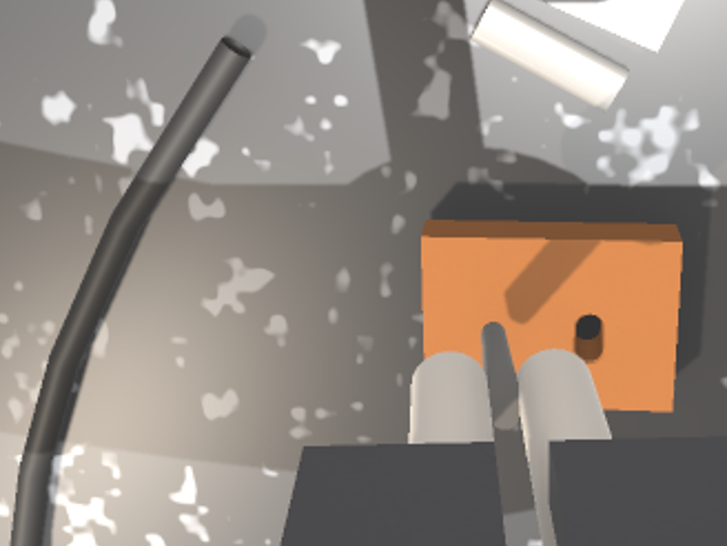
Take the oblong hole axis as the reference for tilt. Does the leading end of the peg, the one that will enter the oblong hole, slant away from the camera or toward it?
away
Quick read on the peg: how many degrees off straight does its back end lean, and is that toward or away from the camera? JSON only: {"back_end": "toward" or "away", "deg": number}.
{"back_end": "toward", "deg": 12}
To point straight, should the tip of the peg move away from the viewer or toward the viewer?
toward
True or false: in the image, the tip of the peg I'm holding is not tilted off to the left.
False
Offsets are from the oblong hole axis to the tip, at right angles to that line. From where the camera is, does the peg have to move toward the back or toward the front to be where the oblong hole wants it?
back
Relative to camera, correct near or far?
Far
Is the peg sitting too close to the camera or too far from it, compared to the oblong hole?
Too close
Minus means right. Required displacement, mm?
-16.3 mm
